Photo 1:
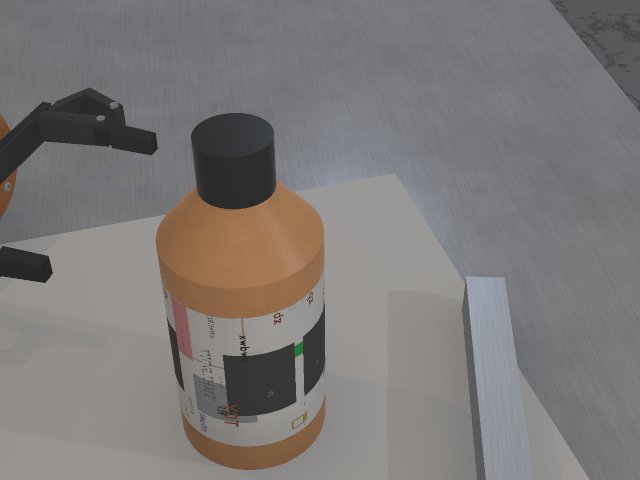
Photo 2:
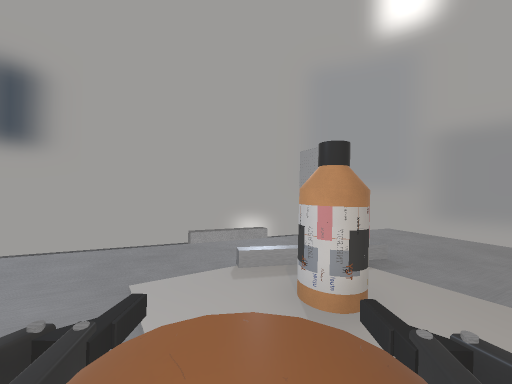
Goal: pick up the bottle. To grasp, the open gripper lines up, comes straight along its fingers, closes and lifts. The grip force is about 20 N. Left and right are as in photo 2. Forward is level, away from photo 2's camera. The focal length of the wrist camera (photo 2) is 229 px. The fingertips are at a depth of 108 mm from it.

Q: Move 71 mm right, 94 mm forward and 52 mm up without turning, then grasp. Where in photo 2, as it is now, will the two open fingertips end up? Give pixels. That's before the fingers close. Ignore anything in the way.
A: [280, 194] and [393, 197]

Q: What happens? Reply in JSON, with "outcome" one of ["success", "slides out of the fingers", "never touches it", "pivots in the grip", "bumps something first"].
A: {"outcome": "success"}

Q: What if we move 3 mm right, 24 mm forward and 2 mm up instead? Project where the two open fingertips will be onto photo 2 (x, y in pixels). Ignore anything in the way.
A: [173, 281] and [346, 285]

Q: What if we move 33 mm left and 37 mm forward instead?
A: [123, 274] and [281, 278]

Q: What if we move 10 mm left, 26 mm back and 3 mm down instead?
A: [84, 348] and [363, 355]

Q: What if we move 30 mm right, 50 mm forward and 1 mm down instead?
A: [225, 270] and [370, 274]
